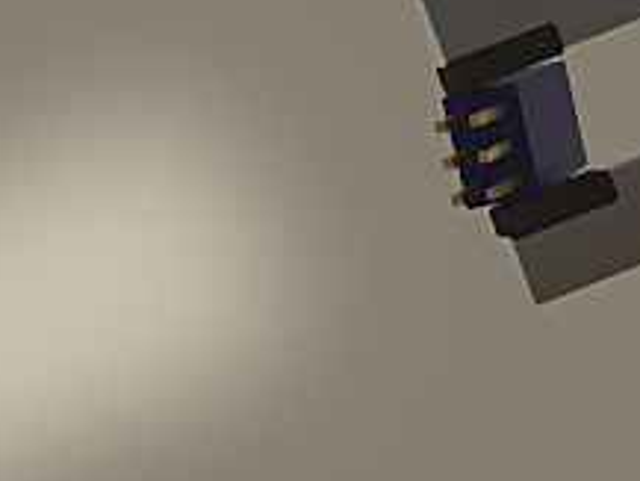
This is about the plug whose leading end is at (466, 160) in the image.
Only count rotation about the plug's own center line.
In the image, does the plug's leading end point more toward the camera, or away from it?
Toward
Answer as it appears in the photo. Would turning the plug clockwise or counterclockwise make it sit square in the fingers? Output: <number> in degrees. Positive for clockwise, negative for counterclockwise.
-7.7
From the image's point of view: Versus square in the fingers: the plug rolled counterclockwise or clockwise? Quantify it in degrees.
7.7 degrees clockwise
